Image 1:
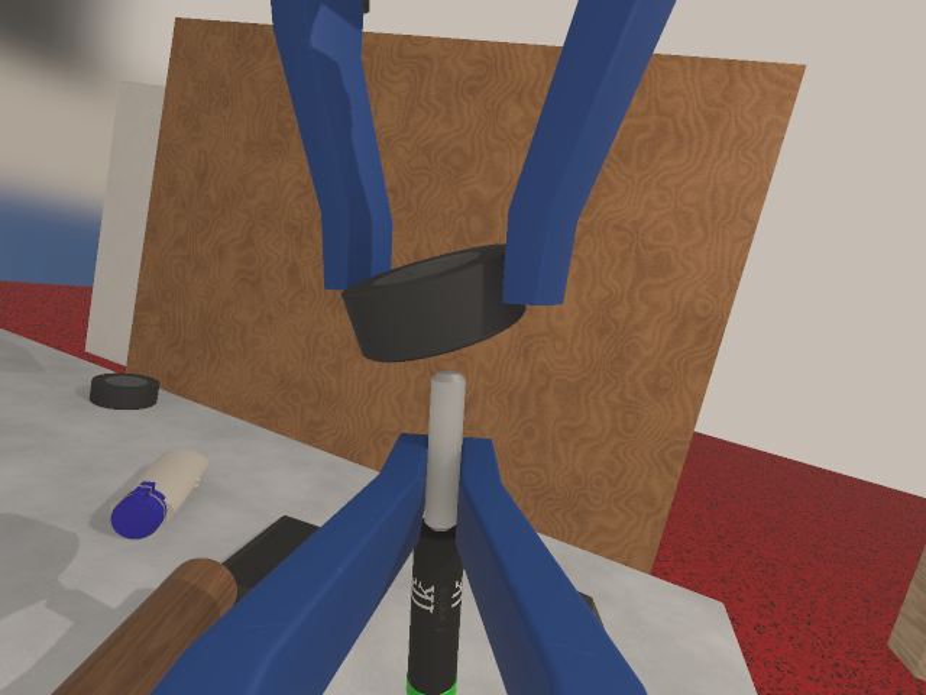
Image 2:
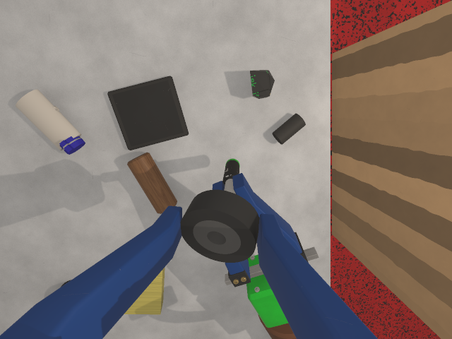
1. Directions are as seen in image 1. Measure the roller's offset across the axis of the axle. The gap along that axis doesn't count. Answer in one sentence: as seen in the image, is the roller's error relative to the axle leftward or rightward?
Its error is leftward.
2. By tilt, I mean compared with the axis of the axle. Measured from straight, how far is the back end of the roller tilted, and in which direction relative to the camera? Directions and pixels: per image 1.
9.8°, toward the camera
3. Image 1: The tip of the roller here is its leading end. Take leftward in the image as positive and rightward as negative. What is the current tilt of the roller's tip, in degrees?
-18.5°
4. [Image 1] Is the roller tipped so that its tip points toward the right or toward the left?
Its tip points toward the right.
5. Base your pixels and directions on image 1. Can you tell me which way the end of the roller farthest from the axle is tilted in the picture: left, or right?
Left
